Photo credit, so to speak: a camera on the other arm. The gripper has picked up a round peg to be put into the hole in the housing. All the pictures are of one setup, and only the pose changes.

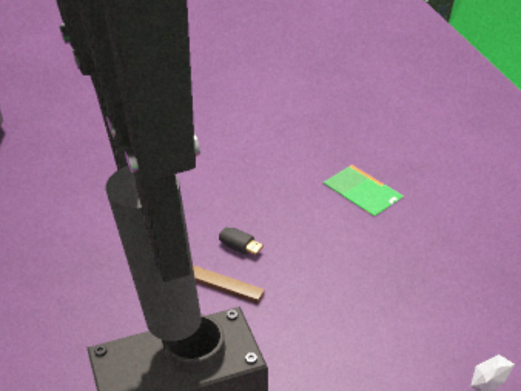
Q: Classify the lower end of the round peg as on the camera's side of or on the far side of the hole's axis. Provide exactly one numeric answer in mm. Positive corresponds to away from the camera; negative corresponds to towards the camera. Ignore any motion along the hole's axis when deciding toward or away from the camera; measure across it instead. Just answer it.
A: 3.0

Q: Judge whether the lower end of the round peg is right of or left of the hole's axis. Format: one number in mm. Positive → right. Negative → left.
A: -6.0
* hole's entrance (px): [192, 336]

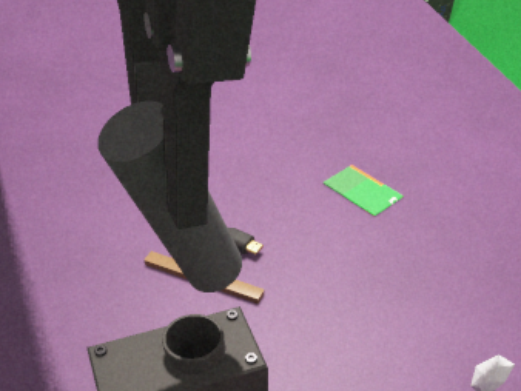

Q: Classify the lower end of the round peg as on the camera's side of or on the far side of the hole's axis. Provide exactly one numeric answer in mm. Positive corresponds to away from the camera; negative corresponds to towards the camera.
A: 7.0

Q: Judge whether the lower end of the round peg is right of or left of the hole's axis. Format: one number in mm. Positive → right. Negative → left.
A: 12.6
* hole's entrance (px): [192, 336]

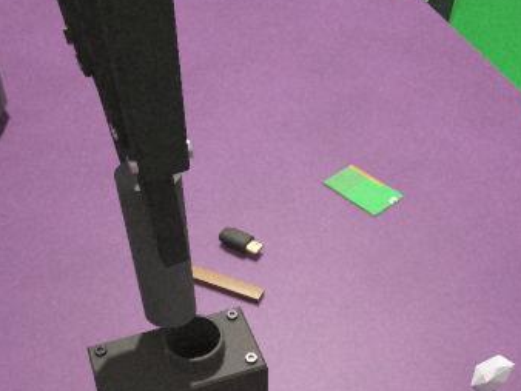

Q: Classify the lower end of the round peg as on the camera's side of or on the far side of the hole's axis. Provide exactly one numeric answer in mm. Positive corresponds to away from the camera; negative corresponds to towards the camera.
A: 15.7

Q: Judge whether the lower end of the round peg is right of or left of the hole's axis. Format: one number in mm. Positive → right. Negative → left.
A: -6.7
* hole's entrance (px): [192, 336]

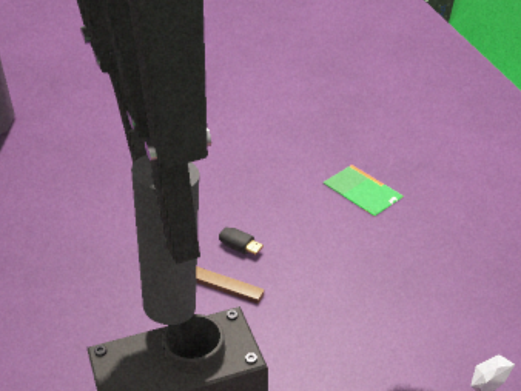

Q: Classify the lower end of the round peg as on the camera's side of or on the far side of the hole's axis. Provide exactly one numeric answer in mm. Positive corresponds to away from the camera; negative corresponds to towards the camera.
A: 16.5

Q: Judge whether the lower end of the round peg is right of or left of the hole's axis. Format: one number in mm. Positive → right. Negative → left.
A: -6.8
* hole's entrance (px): [192, 336]

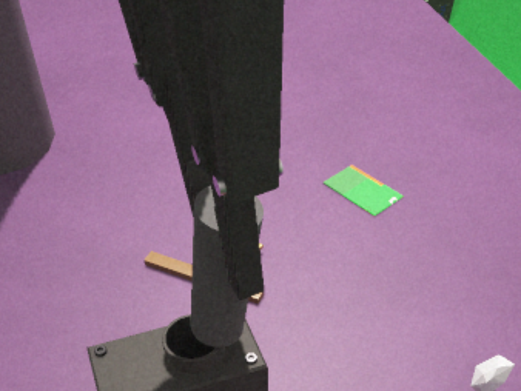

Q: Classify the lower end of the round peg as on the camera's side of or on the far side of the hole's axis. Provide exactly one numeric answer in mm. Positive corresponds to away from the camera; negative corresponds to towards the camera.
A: 2.5

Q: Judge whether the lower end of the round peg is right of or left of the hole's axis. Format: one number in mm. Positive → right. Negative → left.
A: 10.6
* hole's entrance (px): [192, 336]
